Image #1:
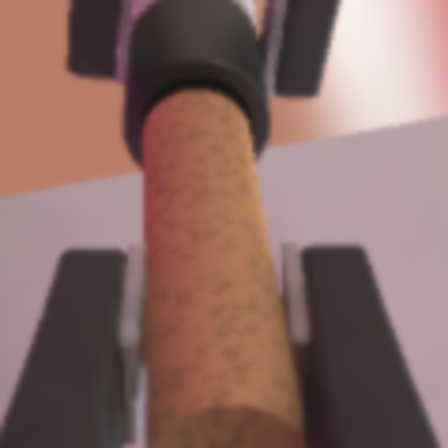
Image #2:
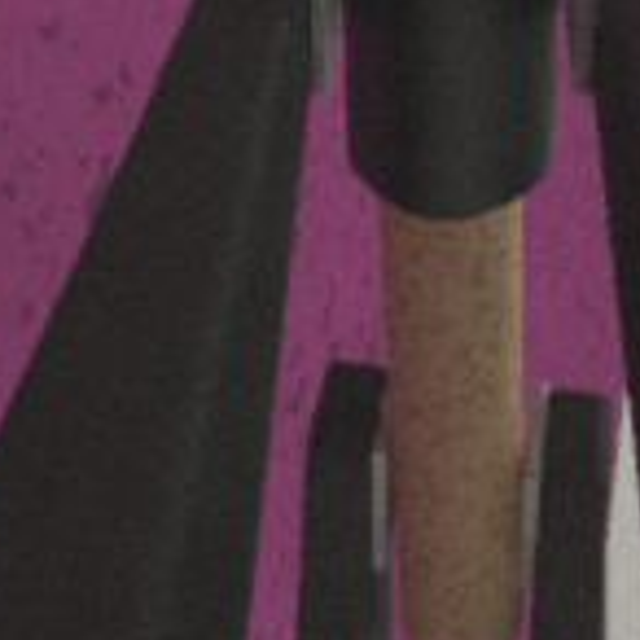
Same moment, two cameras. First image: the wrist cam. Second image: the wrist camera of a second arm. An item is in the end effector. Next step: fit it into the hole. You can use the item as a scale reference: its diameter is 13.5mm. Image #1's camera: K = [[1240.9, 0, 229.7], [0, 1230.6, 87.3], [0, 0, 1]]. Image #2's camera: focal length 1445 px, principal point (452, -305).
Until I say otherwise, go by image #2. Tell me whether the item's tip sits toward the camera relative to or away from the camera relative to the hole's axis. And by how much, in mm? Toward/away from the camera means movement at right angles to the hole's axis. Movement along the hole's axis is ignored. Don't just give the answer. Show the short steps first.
Image #2: tip at (448, 169), hole at (450, 144)
Image #1: tip at (195, 139), hole at (197, 127)
Let g be the gap along the axis, d the offset away from image #2's camera, and s the offset to the right in image #2
s ≈ -0.2 mm
In image #2 it looks 2.3 mm out along the axis: 0.76 g - 0.64 d = 2.3
In image #1 it looks 1.5 mm out along the axis: 0.44 g + 0.89 d + 0.13 s = 1.5
Solving: g = 3.2 mm, d = 0.2 mm
=> away, 0.2 mm
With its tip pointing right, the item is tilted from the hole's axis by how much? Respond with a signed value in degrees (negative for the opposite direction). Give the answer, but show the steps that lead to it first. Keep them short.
Tip at (448, 169)
50 mm back along its center line: (460, 542)
If it were straight, that would be at (447, 540)
The difference has a component of 13.4 px right
At about 9.36 px/mm, that's 13.4 / 9.36 = 1.4 mm
Its back end leans asin(1.4 / 50) = 2° that way, so its tip points left
=> -2
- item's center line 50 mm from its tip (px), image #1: (220, 385)
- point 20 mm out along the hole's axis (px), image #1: (199, 203)
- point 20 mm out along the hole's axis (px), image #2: (450, 307)
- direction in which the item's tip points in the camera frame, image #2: [-0.02, -0.92, -0.38]
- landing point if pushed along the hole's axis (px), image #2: (449, 143)
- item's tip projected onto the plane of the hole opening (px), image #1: (195, 128)
